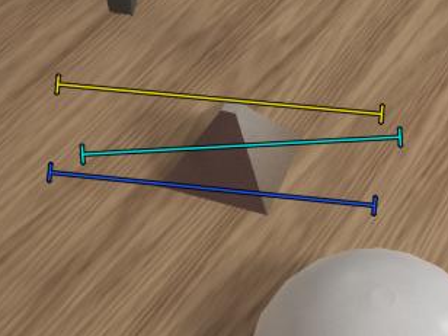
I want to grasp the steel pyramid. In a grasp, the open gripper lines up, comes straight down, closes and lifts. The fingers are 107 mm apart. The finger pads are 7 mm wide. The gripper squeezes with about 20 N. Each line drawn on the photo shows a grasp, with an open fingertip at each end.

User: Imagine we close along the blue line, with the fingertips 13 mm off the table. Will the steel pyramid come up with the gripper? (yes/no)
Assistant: no
